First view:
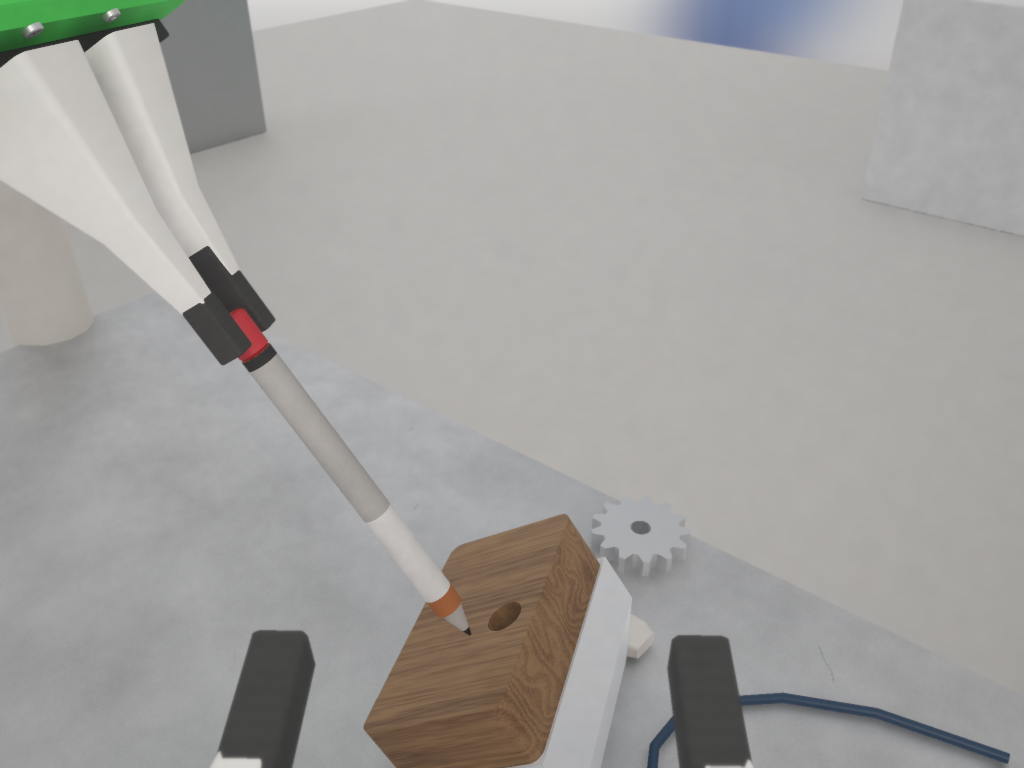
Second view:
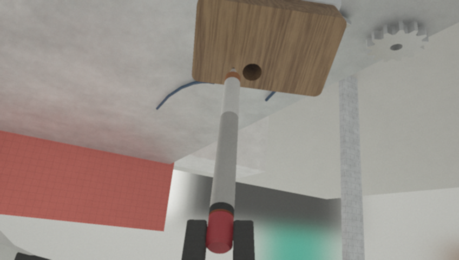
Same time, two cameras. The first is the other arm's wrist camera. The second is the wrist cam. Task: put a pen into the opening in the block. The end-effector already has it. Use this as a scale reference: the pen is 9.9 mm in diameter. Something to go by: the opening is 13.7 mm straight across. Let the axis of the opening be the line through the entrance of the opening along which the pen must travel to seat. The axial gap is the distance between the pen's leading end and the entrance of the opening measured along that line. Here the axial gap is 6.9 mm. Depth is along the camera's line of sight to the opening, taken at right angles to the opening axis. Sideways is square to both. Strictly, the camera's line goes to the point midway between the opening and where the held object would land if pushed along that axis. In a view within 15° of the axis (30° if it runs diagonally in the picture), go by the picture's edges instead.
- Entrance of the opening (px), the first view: (504, 616)
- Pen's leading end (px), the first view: (470, 634)
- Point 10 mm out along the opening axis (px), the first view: (489, 596)
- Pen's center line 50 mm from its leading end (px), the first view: (388, 526)
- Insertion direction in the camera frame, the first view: [0.51, 0.79, 0.32]
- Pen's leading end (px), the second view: (233, 67)
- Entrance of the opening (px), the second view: (252, 72)
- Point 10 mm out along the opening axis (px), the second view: (252, 79)
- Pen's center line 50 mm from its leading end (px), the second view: (230, 111)
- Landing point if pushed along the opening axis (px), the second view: (233, 63)
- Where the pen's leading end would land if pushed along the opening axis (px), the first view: (480, 648)
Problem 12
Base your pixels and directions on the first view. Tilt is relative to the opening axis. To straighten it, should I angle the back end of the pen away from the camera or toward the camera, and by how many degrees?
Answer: Away from the camera, 2 degrees
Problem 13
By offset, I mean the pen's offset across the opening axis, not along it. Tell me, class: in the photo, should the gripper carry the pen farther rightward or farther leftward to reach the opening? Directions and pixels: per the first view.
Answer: It should carry it farther rightward.
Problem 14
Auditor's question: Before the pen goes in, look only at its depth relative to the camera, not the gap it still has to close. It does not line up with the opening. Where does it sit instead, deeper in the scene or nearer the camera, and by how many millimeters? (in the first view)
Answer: Nearer the camera, 7 mm
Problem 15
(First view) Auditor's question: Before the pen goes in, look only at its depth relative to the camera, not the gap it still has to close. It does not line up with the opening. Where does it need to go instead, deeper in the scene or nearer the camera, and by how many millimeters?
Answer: Deeper in the scene, 7 mm
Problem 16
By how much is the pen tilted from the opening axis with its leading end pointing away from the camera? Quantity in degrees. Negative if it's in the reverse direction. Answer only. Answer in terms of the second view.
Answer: -1
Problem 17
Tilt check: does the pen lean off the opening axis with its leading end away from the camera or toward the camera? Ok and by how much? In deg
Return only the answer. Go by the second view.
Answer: Toward, 1 deg
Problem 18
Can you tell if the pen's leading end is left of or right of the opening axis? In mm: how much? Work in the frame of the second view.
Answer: Left, 13 mm
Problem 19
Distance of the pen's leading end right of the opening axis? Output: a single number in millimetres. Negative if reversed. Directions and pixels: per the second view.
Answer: -13
